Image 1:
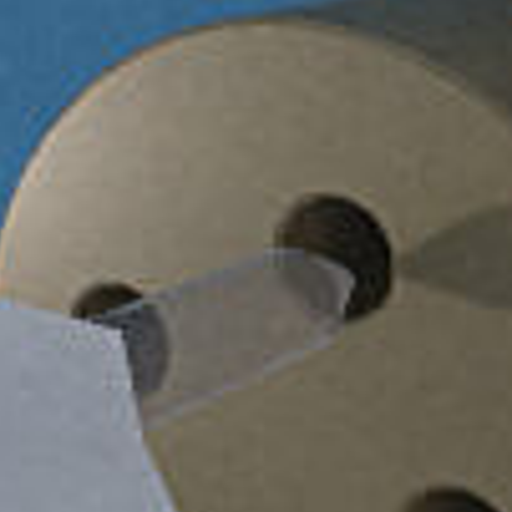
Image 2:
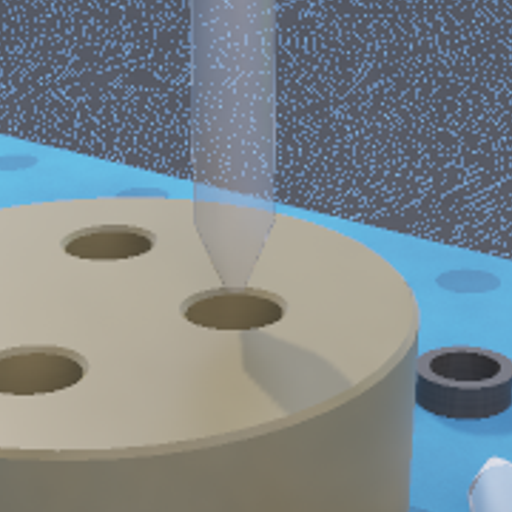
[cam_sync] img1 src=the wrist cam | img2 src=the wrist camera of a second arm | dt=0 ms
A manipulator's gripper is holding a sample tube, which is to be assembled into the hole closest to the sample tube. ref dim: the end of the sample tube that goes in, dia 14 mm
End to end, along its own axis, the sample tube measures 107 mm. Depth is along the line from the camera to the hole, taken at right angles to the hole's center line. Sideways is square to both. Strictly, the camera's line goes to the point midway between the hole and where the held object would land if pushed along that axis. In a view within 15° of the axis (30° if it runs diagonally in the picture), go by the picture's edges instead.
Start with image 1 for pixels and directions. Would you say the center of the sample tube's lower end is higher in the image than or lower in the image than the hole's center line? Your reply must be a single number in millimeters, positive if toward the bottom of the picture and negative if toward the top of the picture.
+2.8
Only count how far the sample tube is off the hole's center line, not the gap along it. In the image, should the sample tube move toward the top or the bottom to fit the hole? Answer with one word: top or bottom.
top
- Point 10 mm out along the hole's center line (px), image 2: (234, 256)
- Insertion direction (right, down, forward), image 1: [0.66, -0.09, 0.75]
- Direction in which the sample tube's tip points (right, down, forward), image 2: [0.06, 0.88, 0.47]
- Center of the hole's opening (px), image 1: (333, 260)
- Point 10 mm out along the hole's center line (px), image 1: (296, 275)
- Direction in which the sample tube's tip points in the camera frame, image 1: [0.66, -0.09, 0.75]
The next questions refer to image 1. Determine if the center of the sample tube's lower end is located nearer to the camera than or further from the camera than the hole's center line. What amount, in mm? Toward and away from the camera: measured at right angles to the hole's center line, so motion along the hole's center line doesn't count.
3.8 mm nearer
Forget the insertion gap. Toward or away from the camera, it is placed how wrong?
Too much toward the camera
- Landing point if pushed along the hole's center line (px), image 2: (234, 318)
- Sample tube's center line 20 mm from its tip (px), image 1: (263, 312)
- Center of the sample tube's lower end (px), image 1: (342, 279)
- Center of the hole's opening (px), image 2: (234, 307)
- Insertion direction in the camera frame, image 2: [0.06, 0.88, 0.47]
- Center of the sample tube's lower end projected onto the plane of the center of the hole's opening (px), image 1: (363, 270)
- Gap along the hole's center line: 5.7 mm
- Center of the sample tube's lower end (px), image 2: (234, 288)
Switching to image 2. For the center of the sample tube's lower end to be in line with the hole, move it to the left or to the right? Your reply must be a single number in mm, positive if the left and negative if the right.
+0.1
